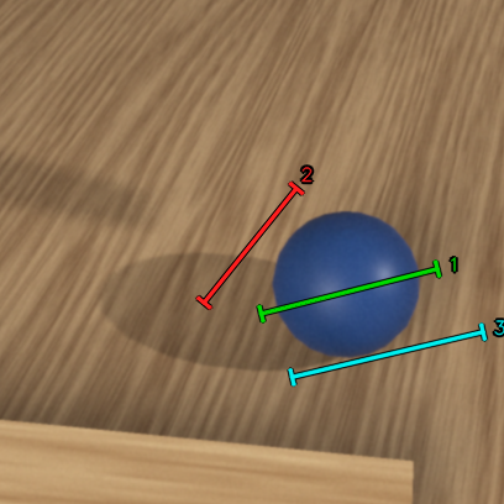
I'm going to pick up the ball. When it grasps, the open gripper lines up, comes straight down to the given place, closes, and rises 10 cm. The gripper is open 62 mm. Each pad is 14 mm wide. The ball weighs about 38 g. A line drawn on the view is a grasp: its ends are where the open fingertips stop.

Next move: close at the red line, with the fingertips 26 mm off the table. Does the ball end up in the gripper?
No.
